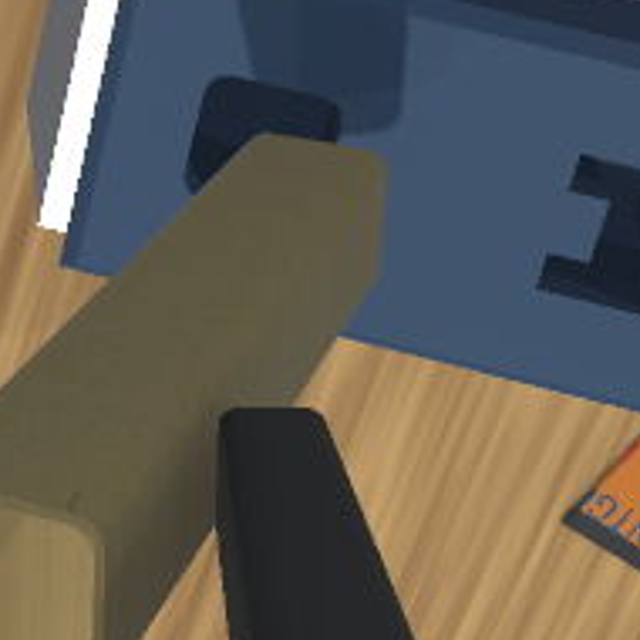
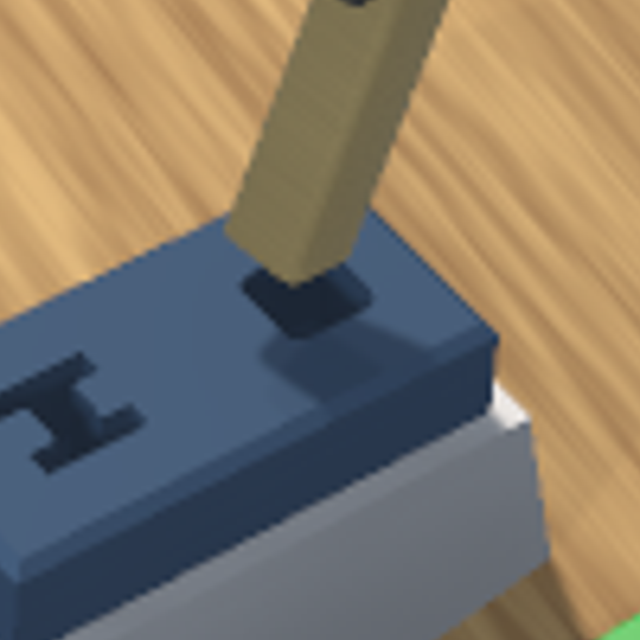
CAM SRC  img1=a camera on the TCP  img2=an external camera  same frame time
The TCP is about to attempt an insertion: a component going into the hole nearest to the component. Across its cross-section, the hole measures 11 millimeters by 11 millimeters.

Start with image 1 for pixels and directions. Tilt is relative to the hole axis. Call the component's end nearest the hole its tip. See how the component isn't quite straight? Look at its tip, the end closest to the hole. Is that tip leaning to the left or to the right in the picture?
Right
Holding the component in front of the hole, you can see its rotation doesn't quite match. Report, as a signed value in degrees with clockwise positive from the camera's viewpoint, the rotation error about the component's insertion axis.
-11.3 degrees
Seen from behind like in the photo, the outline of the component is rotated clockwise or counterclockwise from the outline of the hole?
counterclockwise
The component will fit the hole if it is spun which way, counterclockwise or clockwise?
clockwise
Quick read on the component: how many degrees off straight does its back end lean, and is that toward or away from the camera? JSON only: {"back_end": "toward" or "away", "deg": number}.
{"back_end": "toward", "deg": 4.5}
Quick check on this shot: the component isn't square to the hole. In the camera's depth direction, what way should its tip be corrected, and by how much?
Toward the camera, 4.5°
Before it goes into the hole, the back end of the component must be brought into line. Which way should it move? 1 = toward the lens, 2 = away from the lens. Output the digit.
2
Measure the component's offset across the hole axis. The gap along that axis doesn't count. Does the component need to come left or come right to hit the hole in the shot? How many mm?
Left, 4.1 mm
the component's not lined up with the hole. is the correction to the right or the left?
to the left
